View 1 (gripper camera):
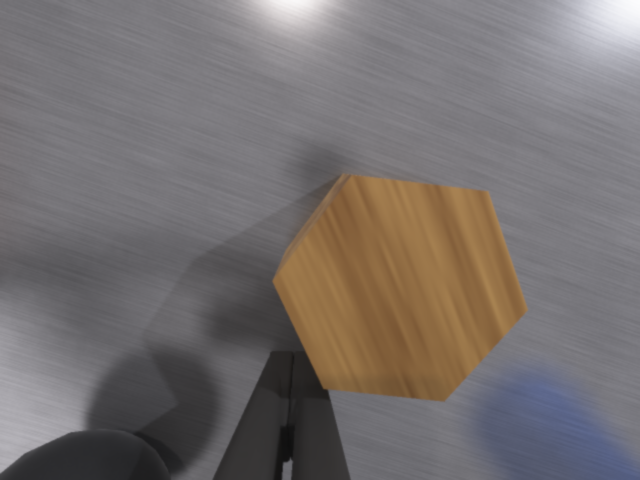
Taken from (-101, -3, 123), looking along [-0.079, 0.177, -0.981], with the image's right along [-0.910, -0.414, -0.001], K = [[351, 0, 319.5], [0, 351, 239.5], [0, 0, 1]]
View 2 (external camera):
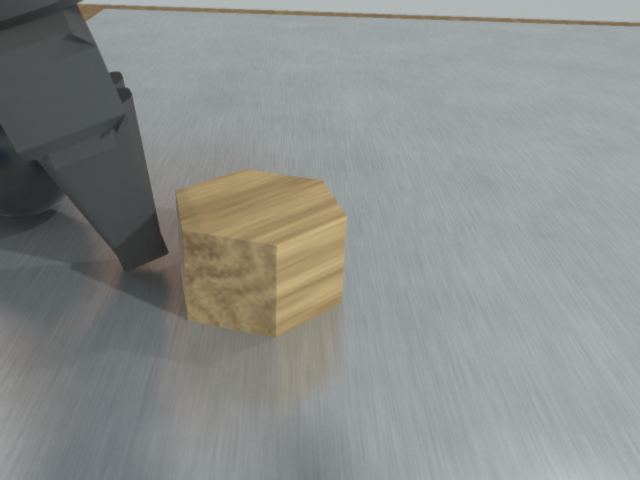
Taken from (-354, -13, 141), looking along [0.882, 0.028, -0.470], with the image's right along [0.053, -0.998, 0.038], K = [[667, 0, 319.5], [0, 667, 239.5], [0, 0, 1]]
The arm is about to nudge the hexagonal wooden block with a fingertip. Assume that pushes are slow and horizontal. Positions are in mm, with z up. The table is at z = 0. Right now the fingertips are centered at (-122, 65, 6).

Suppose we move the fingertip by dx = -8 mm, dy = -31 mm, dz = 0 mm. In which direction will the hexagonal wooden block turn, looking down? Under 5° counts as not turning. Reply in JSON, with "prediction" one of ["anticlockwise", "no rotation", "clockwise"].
{"prediction": "no rotation"}

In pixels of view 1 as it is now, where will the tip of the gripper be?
(350, 303)
